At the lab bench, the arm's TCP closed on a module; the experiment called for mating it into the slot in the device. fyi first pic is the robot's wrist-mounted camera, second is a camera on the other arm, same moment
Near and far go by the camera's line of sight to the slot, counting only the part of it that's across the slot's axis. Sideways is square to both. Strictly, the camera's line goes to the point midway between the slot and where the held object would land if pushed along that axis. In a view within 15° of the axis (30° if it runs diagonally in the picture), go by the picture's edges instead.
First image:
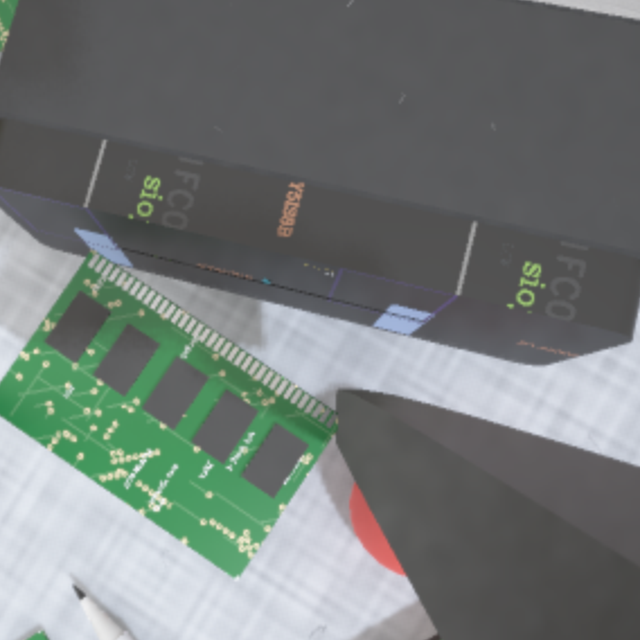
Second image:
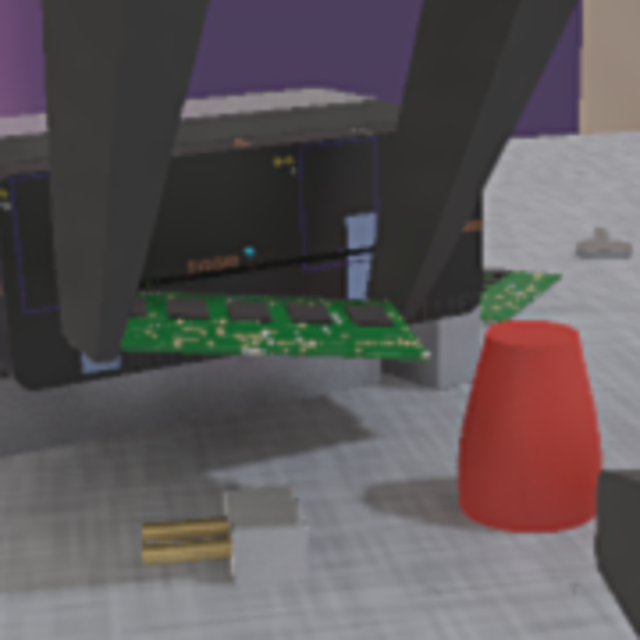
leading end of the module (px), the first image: [217, 332]
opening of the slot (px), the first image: [266, 283]
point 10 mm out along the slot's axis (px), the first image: [256, 324]
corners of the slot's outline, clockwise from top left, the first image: [123, 248], [418, 319], [416, 320], [125, 250]
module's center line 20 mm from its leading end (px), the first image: [170, 402]
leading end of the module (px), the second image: [242, 297]
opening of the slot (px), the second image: [251, 267]
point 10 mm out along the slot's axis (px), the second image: [267, 275]
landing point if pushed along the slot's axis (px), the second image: [220, 286]
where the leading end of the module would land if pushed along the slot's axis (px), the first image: [231, 278]

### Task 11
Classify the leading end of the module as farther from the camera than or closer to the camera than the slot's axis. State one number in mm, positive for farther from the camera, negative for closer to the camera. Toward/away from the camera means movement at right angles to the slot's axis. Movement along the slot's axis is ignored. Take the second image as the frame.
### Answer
-5

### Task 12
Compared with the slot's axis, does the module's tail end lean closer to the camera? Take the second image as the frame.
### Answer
yes

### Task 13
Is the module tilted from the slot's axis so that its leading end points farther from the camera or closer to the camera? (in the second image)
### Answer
farther

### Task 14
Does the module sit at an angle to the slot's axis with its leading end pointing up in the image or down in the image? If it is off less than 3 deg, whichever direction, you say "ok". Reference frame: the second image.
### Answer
up

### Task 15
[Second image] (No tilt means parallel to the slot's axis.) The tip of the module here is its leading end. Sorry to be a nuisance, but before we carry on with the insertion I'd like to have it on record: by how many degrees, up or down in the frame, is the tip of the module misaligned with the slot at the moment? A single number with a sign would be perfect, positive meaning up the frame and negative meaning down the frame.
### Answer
+10°

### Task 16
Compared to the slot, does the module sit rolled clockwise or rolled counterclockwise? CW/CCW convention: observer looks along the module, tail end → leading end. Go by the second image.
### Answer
clockwise

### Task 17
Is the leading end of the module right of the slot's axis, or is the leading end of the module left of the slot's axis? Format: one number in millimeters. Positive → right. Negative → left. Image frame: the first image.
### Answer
-8

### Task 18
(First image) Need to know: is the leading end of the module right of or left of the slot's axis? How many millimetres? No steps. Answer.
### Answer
8 mm left
